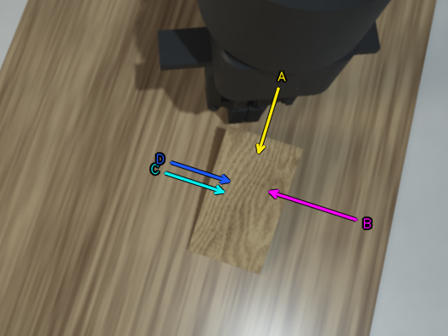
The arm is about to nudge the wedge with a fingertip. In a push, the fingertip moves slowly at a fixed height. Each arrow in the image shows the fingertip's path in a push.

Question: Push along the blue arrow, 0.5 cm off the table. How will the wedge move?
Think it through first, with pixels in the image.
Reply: The push goes from (171, 162) to (228, 181).
In the image, it goes mostly right.
The center of mass is at (247, 186).
The push's line passes through the center of mass.
Pushing right, through the center of mass, slides it with almost no turn.
Answer: It slides along with almost no turn.
